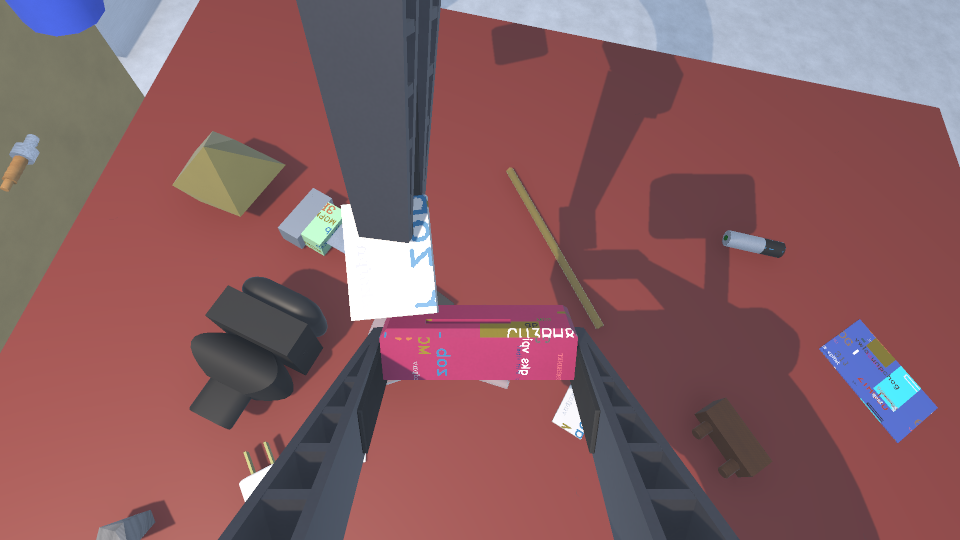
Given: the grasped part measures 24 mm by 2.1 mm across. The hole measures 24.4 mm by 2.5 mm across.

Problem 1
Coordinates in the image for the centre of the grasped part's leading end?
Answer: [394, 316]
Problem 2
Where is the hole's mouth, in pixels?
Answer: [468, 321]
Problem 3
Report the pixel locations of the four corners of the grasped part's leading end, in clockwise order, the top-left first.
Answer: [351, 321], [354, 320], [438, 312], [437, 312]
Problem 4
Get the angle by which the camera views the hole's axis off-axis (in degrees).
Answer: 61 degrees
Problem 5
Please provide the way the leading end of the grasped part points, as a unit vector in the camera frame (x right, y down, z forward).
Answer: [0.10, 0.99, -0.03]
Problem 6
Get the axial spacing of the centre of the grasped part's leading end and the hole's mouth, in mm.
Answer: 5 mm
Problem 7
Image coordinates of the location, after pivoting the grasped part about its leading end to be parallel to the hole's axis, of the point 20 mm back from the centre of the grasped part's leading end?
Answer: [389, 247]
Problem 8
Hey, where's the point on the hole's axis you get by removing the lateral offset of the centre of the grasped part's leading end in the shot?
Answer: [468, 306]
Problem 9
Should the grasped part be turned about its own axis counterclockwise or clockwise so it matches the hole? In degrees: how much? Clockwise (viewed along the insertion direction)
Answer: Counterclockwise, 6 degrees
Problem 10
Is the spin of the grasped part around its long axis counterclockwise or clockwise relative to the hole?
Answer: Clockwise
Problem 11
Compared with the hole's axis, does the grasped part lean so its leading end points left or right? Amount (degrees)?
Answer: Right, 3 degrees
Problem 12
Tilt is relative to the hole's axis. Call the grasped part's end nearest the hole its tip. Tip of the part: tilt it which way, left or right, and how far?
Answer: 3° to the left
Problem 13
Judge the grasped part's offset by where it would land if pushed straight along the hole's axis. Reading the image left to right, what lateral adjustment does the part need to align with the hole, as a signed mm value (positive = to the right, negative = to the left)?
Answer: +20 mm
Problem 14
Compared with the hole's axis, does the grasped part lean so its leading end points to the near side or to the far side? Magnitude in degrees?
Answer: Near side, 26 degrees
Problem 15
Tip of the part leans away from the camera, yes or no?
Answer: No
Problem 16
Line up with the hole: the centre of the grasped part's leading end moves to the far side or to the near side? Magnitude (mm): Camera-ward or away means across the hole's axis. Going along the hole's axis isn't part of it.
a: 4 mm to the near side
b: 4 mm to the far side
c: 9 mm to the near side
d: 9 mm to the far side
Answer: b
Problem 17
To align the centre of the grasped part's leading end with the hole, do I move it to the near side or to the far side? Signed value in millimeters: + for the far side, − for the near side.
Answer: 4
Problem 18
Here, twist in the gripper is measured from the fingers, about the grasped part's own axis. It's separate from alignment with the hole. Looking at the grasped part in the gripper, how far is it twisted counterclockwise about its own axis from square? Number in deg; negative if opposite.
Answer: 8
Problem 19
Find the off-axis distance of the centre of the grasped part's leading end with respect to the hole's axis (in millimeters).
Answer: 21 mm
